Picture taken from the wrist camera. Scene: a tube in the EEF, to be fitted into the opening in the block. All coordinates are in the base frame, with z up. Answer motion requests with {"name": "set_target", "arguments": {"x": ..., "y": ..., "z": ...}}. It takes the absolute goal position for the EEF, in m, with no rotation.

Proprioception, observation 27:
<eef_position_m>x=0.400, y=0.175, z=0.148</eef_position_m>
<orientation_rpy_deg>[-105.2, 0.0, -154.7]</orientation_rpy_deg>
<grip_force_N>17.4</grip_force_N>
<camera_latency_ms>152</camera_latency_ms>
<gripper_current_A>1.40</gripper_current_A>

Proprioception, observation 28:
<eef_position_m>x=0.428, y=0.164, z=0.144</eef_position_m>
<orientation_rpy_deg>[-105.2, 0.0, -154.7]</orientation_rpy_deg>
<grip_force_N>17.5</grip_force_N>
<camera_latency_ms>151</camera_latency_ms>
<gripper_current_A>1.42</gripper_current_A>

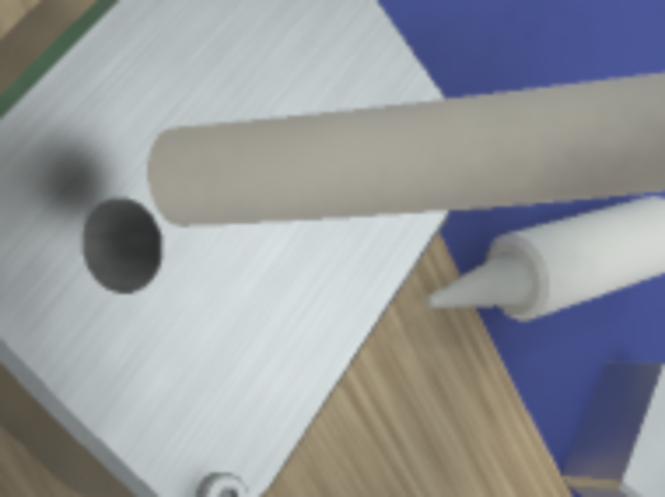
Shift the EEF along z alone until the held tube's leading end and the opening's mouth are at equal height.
{"name": "set_target", "arguments": {"x": 0.428, "y": 0.164, "z": 0.134}}
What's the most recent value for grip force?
17.5 N
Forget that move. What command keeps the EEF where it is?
{"name": "set_target", "arguments": {"x": 0.428, "y": 0.164, "z": 0.144}}
